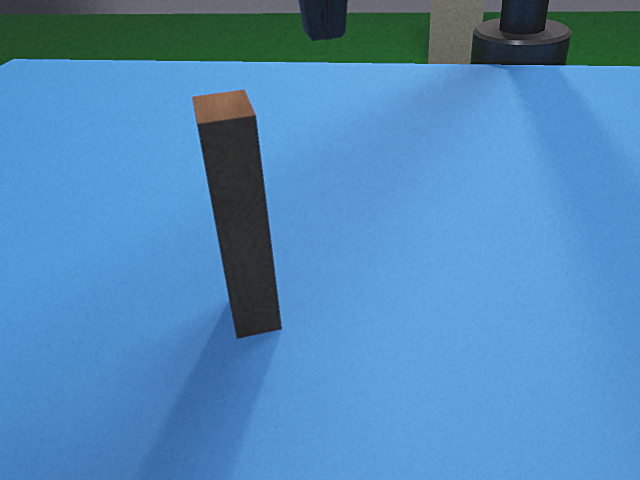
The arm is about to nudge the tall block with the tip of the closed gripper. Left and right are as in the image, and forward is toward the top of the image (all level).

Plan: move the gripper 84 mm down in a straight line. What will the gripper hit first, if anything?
Nothing
